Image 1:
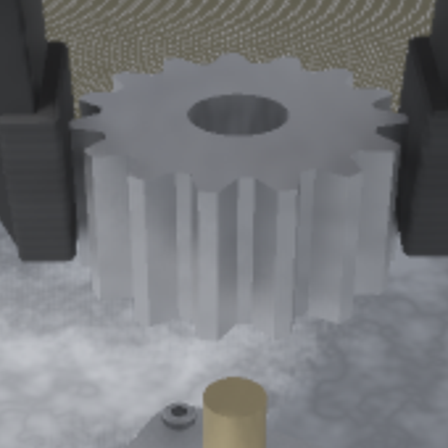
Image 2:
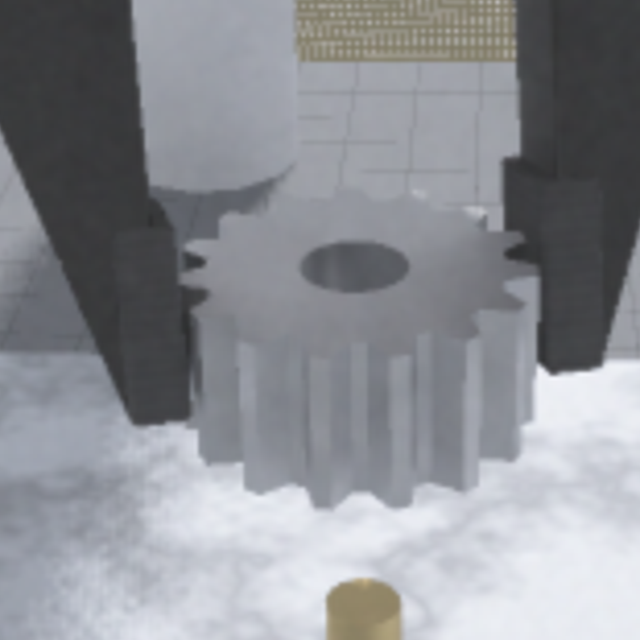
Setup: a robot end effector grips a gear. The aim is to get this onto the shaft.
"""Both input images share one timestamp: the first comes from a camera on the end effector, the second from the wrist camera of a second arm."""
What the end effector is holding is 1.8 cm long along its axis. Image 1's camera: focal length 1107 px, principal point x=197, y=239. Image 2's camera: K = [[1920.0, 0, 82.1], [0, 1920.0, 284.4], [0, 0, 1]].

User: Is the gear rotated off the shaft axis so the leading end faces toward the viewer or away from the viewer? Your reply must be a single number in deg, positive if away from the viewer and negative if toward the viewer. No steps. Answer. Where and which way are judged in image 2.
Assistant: 0

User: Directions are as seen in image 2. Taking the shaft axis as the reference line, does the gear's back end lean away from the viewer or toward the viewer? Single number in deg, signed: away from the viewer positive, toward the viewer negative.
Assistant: 0

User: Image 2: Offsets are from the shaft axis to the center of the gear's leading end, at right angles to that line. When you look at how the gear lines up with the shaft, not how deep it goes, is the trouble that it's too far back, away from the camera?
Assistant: Yes

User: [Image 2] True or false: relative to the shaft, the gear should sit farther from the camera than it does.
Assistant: False
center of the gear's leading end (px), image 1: x=236, y=250
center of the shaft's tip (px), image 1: x=234, y=396
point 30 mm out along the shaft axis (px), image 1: x=236, y=204
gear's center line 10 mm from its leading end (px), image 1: x=237, y=178
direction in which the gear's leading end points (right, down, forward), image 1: [0.01, 0.86, 0.51]
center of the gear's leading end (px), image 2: x=356, y=410
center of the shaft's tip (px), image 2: x=363, y=601
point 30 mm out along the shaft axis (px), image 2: x=360, y=382
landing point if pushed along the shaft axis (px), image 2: x=359, y=588
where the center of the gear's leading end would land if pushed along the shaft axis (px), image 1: x=235, y=408

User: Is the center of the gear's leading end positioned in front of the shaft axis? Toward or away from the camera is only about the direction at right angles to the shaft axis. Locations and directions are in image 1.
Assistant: yes
